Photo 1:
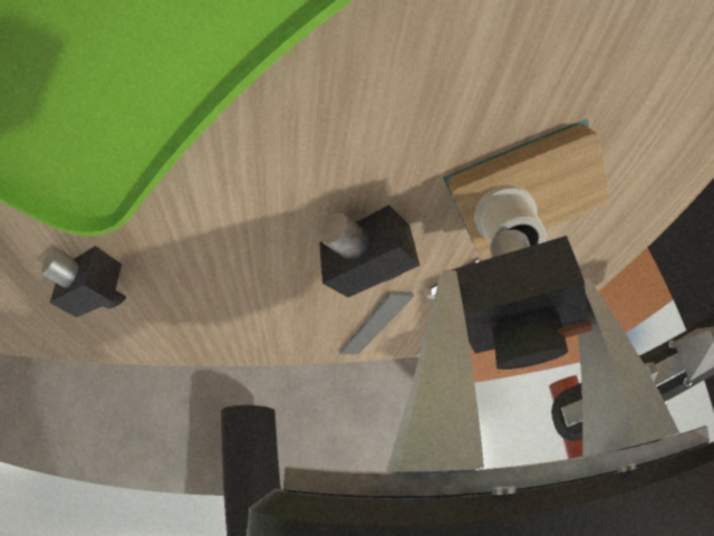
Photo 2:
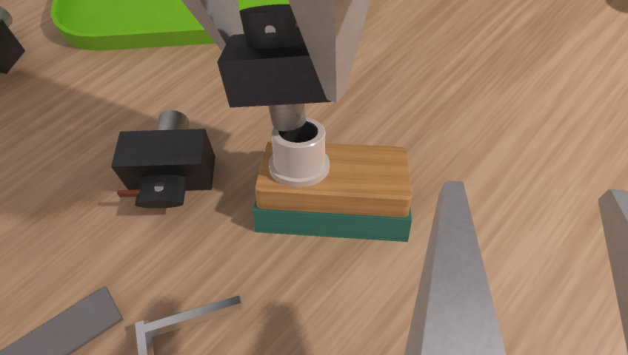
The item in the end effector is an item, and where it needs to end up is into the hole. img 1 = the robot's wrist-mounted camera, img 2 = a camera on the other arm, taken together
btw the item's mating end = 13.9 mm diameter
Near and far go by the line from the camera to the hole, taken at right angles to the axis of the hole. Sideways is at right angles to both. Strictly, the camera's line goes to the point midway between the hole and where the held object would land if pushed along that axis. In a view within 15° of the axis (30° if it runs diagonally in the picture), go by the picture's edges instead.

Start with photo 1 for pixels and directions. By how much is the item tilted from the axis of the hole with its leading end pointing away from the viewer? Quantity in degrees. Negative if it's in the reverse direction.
-1
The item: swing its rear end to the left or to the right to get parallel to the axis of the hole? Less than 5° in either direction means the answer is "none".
right
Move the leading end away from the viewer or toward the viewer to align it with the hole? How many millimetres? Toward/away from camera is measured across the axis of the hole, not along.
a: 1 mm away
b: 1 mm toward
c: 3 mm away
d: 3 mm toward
c
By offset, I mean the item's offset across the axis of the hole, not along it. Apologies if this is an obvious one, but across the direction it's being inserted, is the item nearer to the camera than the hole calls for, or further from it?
nearer
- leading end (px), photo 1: (509, 244)
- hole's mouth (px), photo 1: (518, 241)
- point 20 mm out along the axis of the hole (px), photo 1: (536, 280)
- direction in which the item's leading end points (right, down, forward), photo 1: [0.13, -0.71, 0.69]
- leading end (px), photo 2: (289, 121)
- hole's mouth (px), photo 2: (298, 131)
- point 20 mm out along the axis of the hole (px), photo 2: (297, 86)
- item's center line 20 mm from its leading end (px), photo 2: (281, 76)
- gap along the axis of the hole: 2 mm
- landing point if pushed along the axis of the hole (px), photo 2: (289, 126)
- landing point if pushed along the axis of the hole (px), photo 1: (507, 240)
